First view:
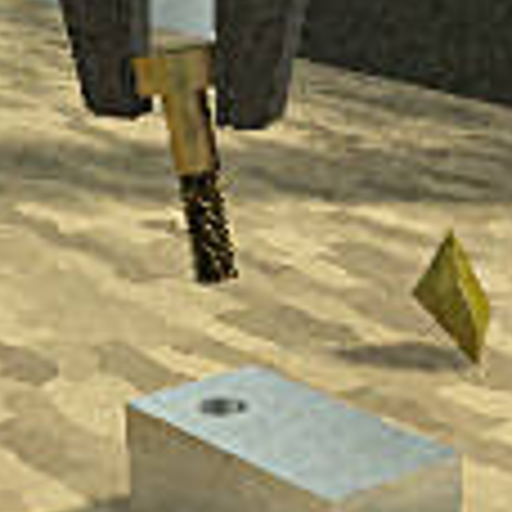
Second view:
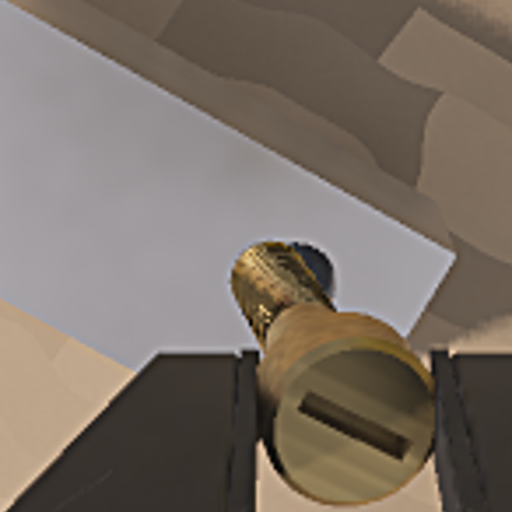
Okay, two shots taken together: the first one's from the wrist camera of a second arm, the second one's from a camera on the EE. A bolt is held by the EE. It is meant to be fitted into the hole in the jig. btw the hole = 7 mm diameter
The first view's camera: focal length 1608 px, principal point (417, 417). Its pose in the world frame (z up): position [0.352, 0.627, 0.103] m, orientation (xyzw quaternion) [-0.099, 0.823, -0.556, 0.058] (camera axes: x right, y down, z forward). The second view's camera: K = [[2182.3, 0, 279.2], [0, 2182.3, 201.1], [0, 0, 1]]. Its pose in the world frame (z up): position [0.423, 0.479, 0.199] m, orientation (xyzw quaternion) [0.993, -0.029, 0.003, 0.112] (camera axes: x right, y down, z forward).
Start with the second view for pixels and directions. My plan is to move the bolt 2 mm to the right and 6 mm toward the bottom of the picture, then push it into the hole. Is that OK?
Not yet. Swing the bolt's back end 10 degrees to the left and 3 degrees toward the top of the picture, pivoting on its tip. Then make that move, and guide it straight in.
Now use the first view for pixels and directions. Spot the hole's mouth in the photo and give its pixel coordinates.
(221, 406)
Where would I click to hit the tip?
(216, 279)
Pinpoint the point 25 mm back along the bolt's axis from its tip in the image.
(182, 85)
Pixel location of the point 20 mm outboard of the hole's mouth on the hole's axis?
(217, 267)
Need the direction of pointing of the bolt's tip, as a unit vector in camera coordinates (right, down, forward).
[0.14, 0.95, 0.27]
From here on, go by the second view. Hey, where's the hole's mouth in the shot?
(295, 282)
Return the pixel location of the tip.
(268, 277)
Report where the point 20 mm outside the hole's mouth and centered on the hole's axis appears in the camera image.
(300, 351)
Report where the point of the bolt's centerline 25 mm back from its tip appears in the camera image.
(339, 398)
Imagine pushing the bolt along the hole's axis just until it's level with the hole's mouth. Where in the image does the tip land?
(266, 216)
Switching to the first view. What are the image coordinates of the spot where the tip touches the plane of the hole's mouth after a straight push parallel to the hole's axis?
(221, 423)
